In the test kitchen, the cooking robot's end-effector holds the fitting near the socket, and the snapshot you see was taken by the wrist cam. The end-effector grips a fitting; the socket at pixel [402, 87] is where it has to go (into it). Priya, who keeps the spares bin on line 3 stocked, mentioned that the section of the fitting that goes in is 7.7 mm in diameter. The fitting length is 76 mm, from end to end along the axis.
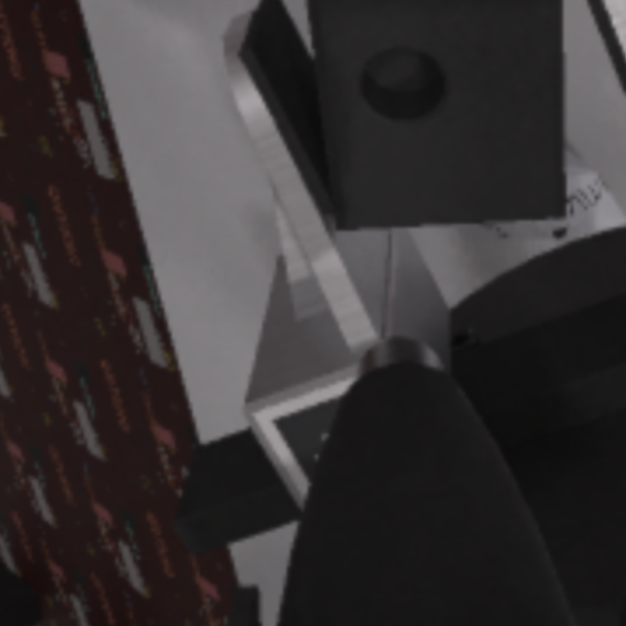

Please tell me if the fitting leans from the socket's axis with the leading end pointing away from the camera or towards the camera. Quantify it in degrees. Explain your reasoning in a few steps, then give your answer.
Leading end at (398, 363)
20 mm back along its center line: (414, 544)
If it were straight, that would be at (392, 551)
The difference has a component of 6.4 px towards the camera
At about 8.97 px/mm, that's 6.4 / 8.97 = 0.7 mm
Its tail end leans asin(0.7 / 20) = 2° that way, so its leading end points away from the camera
Answer: Away, 2 degrees

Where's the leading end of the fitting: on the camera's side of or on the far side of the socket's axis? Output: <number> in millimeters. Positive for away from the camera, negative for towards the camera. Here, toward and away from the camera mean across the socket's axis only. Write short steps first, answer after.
Leading end at (398, 363), socket at (402, 87)
Gap along the axis ≈ 20.7 mm
Pushed straight in, it lands at (402, 221)
Its miss has a component of 133.6 px away from the camera
Scale that way ≈ 8.36 px/mm
Offset = 133.6 / 8.36 = 16.0 mm
Answer: 16.0

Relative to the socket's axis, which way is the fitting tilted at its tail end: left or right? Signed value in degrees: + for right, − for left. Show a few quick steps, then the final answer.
Leading end at (398, 363)
20 mm back along its center line: (414, 544)
If it were straight, that would be at (392, 551)
The difference has a component of 22.2 px right
At about 13.41 px/mm, that's 22.2 / 13.41 = 1.7 mm
Its tail end leans asin(1.7 / 20) = 5° that way, so its leading end points left
Answer: 5
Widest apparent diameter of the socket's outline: 84 px
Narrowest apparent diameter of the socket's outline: 72 px
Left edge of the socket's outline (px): (360, 86)
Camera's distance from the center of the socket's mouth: 12.0 cm
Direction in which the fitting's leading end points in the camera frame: [-0.09, -0.49, 0.87]
